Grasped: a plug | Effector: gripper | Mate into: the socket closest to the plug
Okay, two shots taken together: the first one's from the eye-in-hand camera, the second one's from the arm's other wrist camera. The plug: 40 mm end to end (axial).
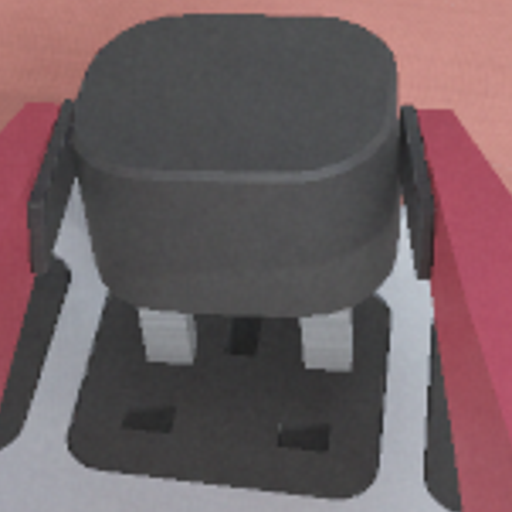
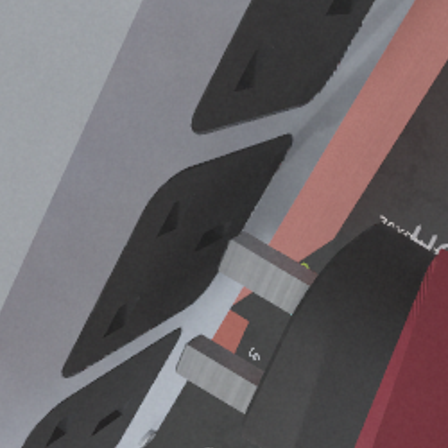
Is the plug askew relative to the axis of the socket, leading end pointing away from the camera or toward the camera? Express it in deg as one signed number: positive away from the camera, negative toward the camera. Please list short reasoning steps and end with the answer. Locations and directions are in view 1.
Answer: If it were straight, the plug would be seen about 41° from end-on
It's seen about 44° from end-on
Its back end leans 44 - 41 = 3° away from the camera, so its leading end points toward the camera
Final answer: -3
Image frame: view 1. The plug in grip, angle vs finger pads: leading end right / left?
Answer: right
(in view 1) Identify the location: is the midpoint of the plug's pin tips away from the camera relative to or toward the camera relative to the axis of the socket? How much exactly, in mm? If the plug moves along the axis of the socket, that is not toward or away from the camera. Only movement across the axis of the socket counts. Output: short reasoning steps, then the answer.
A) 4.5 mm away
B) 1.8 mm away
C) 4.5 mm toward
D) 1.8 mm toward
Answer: View 1: leading end at [259, 306], socket at [236, 371]
View 2: leading end at [239, 280], socket at [186, 248]
Let g be the gap along the axis, d the offset away from view 1's camera, and s the offset to the right in view 1
s ≈ 3.2 mm
In view 1 it looks 9.1 mm out along the axis: 0.63 g + 0.78 d - 0.01 s = 9.1
In view 2 it looks 10.2 mm out along the axis: 0.95 g + 0.22 d + 0.22 s = 10.2
Solving: g = 9.0 mm, d = 4.5 mm
Final answer: A
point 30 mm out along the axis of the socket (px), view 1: [238, 225]
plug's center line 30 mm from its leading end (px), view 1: [241, 146]
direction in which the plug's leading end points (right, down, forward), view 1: [0.07, 0.81, 0.58]
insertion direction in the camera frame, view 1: [-0.03, 0.79, 0.61]
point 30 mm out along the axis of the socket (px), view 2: [328, 354]
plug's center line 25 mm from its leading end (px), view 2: [360, 352]
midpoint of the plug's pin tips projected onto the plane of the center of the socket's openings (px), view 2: [199, 250]
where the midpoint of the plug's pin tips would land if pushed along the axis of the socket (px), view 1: [258, 347]
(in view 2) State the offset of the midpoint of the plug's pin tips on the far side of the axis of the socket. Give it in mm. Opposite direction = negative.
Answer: 5.5
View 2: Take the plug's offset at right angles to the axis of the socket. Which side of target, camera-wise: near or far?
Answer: Far.
